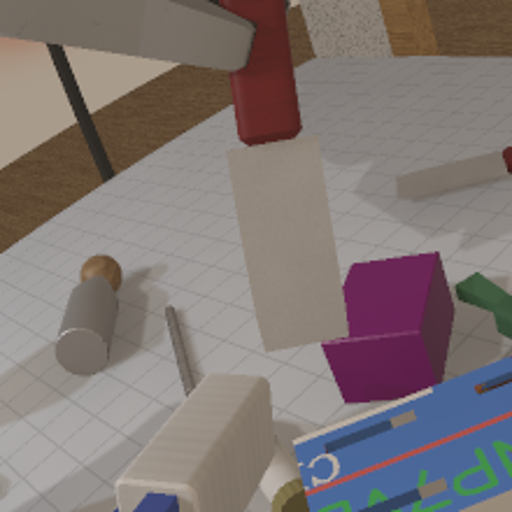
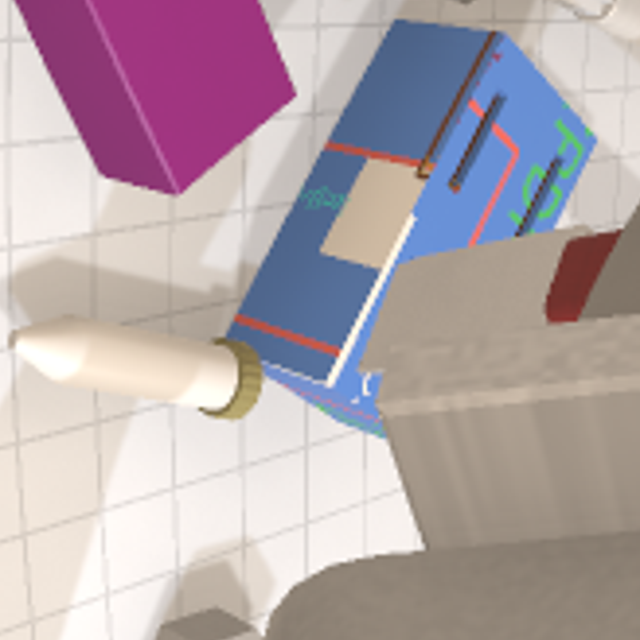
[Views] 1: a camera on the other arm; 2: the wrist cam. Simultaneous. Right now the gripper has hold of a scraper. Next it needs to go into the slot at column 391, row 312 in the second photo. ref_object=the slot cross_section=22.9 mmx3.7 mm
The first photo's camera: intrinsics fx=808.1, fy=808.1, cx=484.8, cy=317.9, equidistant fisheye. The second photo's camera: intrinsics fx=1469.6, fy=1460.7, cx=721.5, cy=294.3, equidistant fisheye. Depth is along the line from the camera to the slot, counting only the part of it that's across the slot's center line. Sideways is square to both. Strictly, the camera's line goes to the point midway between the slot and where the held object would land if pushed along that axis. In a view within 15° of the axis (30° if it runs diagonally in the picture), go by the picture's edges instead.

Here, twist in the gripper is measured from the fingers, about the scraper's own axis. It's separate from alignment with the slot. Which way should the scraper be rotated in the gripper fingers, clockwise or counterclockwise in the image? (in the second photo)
Clockwise
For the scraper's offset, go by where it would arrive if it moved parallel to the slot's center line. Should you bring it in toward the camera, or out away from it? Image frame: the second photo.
Out away from it
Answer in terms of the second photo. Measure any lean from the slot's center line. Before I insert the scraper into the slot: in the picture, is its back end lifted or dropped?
Lifted
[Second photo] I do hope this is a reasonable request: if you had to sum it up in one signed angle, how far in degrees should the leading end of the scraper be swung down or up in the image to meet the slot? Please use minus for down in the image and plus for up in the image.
+14°
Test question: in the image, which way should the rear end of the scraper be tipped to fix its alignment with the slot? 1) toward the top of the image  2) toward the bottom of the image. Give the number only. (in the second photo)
2
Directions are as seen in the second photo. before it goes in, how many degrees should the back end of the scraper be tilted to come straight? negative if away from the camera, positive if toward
-15°
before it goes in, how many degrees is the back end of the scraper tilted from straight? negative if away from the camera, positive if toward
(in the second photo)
+15°
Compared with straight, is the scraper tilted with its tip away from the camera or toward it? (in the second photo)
It's tilted with its tip away from the camera.
